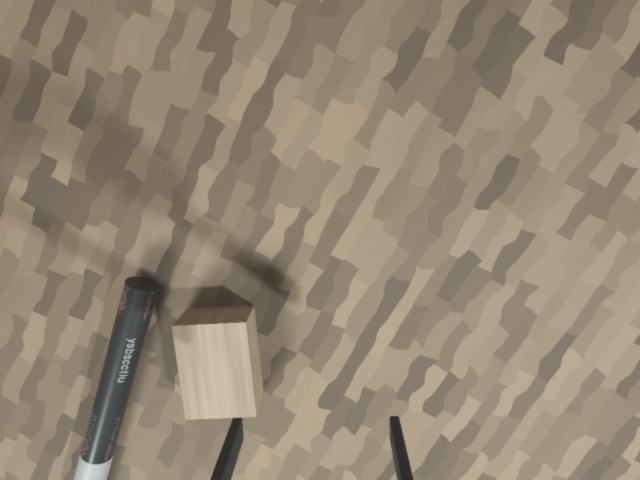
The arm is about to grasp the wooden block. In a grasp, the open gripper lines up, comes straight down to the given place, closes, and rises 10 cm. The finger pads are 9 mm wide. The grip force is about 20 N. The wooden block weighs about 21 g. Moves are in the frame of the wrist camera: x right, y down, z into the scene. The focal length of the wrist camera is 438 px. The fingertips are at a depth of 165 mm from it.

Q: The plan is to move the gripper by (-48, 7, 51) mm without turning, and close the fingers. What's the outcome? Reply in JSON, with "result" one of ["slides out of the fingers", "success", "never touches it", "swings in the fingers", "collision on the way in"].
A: {"result": "success"}

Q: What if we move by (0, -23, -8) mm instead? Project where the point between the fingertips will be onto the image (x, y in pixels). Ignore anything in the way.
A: (315, 373)

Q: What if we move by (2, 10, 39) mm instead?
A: (320, 412)

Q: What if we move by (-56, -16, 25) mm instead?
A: (186, 366)

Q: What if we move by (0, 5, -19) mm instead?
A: (315, 467)

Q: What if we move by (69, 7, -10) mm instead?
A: (511, 457)

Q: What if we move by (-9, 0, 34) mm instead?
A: (296, 394)

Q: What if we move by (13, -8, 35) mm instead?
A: (344, 376)
